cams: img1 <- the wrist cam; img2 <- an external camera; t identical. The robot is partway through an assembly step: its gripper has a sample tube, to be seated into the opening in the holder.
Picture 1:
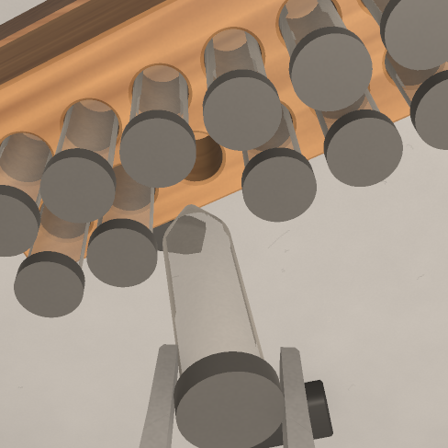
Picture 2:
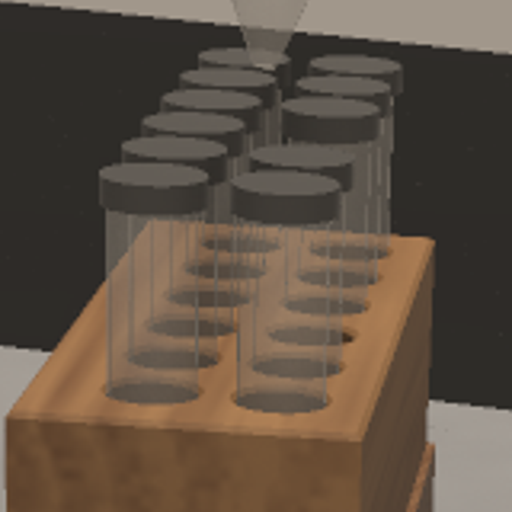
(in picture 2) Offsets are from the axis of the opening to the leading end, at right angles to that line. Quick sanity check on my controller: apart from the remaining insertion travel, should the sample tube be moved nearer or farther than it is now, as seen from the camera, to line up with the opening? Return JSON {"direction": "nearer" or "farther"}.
{"direction": "nearer"}
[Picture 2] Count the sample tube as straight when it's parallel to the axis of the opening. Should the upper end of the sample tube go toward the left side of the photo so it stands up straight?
Yes
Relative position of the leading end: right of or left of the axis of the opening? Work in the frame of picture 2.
Left
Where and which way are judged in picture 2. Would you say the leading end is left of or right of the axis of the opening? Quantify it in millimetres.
9.9 mm left
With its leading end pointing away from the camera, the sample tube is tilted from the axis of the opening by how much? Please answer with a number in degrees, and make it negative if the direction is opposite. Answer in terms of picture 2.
-4
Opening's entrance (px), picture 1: [195, 158]
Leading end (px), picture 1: [190, 211]
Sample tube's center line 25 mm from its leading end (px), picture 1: [202, 269]
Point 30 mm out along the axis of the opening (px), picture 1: [198, 208]
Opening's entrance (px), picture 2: [311, 333]
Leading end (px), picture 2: [264, 66]
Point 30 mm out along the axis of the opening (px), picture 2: [315, 176]
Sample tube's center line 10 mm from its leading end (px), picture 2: [267, 11]
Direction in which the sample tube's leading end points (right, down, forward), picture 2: [-0.09, 0.94, 0.32]
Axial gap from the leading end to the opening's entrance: 49.2 mm
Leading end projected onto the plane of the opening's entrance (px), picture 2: [259, 326]
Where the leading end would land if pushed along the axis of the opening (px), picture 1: [188, 127]
